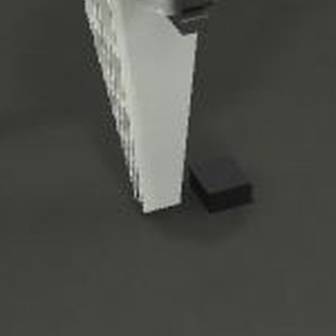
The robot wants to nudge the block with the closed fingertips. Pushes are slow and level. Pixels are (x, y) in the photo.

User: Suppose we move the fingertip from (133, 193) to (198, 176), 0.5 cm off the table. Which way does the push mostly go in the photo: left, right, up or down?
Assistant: right

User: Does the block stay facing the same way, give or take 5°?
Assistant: No.
